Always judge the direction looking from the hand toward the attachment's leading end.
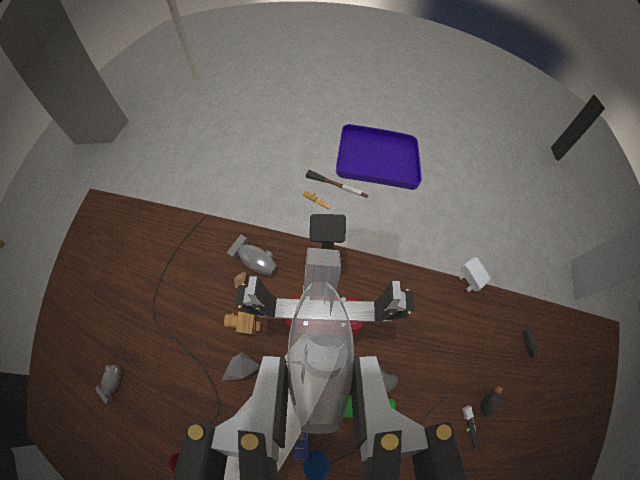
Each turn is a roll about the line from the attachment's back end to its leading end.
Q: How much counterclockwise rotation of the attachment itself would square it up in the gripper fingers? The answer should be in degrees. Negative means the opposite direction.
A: 6
